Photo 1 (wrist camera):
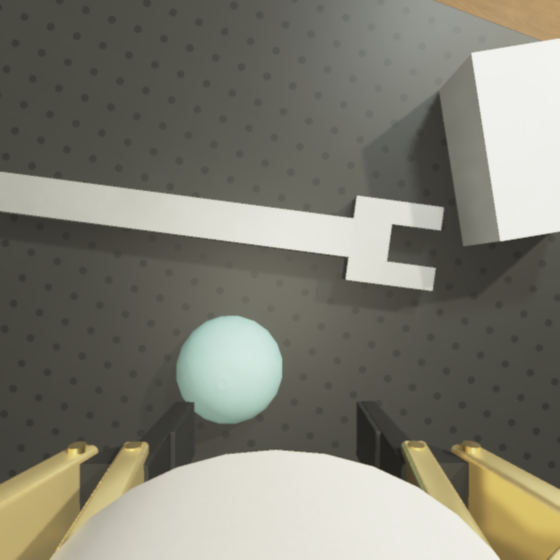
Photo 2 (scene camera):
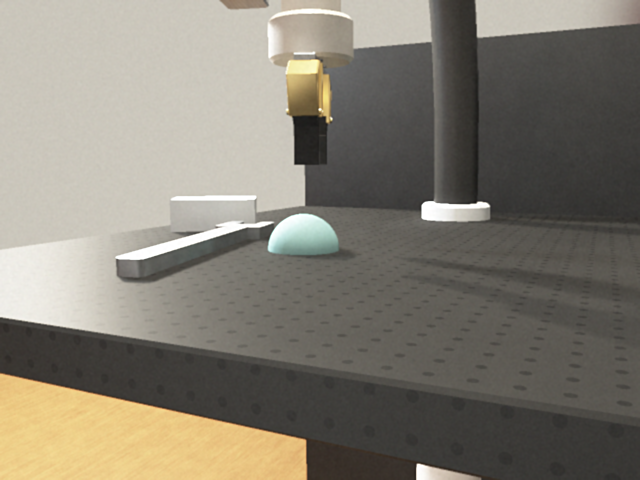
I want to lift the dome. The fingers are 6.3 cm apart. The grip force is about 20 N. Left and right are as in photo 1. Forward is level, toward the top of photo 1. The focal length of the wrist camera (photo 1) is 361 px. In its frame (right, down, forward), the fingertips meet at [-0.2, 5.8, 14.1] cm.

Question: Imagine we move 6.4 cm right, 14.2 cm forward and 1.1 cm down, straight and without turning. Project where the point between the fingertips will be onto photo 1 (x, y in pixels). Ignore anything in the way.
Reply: [429, 76]

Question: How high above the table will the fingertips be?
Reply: 6.3 cm

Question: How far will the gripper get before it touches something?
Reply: All the way

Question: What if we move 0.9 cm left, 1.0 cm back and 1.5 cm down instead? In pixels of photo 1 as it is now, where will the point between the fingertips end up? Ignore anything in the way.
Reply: [253, 437]

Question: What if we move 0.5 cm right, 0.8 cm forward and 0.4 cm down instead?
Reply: [288, 403]

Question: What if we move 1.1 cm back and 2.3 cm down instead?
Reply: [275, 430]

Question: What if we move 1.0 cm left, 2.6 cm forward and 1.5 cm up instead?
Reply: [247, 372]
